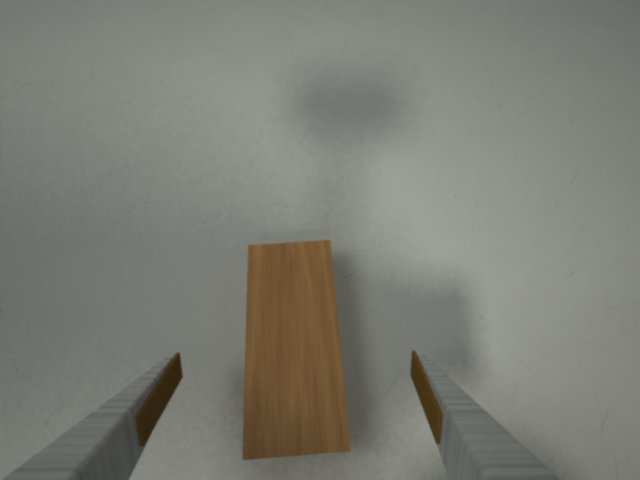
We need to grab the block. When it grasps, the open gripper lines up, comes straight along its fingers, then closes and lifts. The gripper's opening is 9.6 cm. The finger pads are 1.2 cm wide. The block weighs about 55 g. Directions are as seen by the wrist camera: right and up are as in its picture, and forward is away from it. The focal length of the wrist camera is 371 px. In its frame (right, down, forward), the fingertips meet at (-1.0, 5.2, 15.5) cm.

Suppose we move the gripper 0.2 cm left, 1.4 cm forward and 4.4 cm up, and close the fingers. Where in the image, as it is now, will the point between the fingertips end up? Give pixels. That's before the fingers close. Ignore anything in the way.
(293, 256)

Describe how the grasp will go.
The fingers miss it, and close on air.
